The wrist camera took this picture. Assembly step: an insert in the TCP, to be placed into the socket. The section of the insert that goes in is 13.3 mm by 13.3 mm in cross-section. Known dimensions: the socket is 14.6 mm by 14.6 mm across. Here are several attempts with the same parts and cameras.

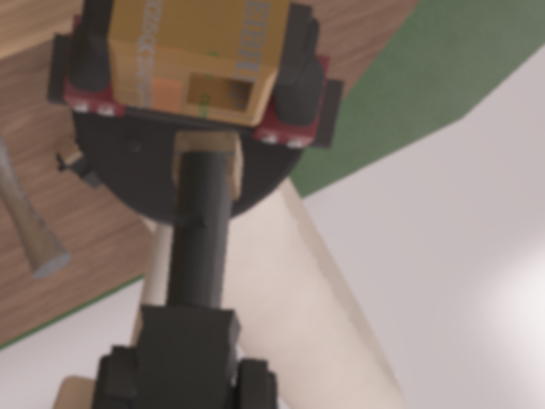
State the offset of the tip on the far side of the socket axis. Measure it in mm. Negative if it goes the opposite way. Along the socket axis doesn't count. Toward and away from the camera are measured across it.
-3
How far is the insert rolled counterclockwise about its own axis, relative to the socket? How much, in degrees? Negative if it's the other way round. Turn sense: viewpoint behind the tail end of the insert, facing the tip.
12
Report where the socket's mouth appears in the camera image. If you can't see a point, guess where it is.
[218, 93]
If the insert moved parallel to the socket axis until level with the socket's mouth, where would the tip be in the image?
[220, 85]
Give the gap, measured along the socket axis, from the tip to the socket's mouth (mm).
13 mm

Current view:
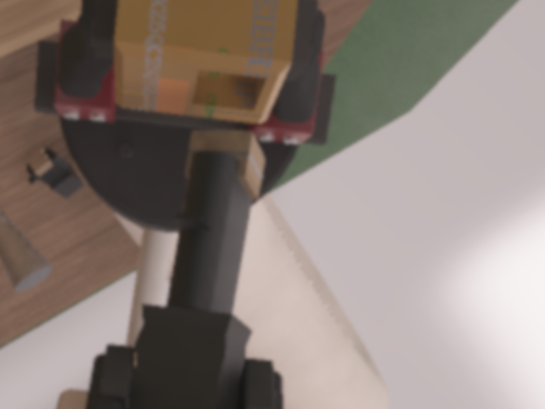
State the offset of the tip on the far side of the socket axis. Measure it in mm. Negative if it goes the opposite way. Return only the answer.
-1
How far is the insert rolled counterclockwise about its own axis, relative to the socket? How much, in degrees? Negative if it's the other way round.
22
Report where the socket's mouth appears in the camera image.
[227, 91]
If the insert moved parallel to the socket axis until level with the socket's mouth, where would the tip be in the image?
[235, 89]
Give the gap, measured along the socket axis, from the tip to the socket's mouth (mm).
12 mm

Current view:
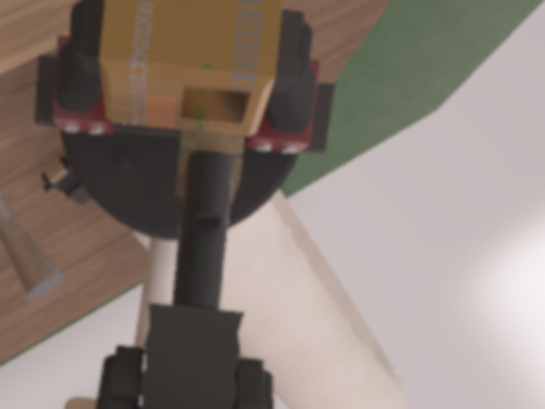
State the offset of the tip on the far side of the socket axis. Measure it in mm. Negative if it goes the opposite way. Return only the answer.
0
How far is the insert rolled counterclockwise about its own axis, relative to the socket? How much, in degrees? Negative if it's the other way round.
0
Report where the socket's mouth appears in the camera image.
[214, 105]
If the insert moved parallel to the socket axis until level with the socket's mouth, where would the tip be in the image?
[214, 105]
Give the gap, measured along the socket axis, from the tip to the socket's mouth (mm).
9 mm

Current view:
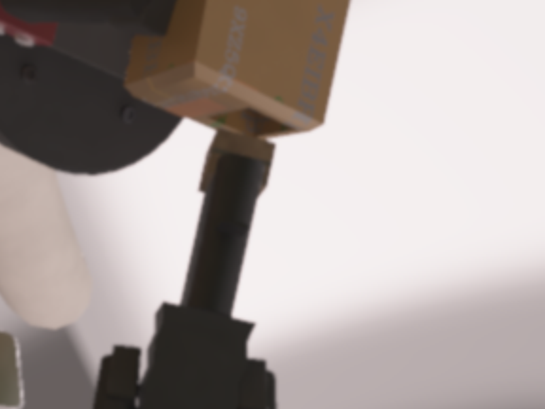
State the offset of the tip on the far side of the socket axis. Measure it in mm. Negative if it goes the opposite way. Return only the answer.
-3
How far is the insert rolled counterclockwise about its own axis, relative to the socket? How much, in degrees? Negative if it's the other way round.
31
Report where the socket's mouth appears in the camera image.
[251, 123]
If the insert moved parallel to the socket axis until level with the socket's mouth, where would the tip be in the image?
[246, 118]
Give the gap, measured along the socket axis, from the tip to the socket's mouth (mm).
6 mm

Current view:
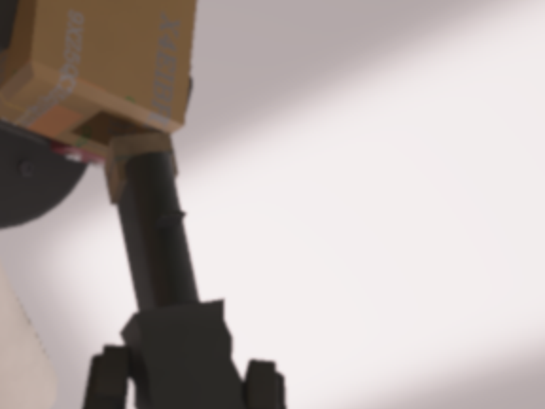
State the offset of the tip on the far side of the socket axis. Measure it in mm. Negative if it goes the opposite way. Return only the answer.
1
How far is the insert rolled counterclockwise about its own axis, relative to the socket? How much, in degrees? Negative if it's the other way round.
23
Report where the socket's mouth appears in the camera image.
[113, 132]
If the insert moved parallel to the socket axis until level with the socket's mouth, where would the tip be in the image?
[136, 137]
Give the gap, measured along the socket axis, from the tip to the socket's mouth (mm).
2 mm
